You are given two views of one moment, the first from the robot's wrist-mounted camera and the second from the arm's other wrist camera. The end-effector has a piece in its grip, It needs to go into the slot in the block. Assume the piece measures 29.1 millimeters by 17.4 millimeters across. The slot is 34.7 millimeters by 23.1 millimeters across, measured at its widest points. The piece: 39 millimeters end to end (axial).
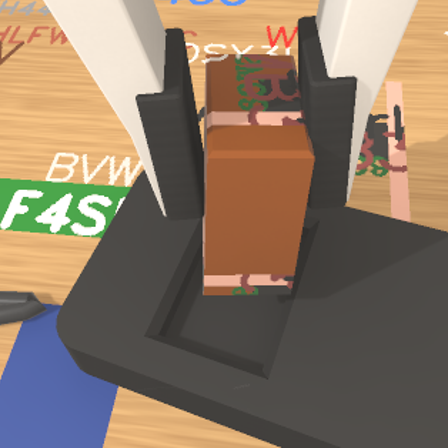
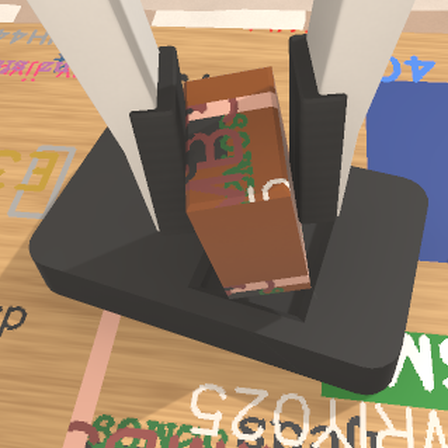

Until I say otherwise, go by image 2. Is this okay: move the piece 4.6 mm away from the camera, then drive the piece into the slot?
Not yet. Tilt the piece's back end 7 degrees right and 7 degrees away from the camera, pivoting on its bottom. Turn it 23 degrees clockwise, as seen from its back end. Then make that move, and push it straight in.
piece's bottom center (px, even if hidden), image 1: (243, 239)
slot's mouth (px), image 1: (237, 274)
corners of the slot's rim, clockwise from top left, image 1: (217, 199), (309, 223), (261, 366), (156, 330)
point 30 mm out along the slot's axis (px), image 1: (225, 193)
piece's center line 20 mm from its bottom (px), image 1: (248, 174)
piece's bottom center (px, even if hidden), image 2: (263, 234)
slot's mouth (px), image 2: (270, 233)
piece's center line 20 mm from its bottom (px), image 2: (249, 187)
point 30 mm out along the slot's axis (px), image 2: (267, 149)
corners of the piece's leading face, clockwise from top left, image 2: (226, 188), (290, 178), (306, 286), (233, 296)
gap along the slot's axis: 6.7 mm
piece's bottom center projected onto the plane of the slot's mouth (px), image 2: (264, 250)
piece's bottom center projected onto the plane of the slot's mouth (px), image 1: (245, 255)
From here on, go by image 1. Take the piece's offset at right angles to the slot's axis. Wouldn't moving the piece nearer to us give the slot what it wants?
Yes
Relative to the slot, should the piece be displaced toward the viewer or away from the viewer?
Toward the viewer
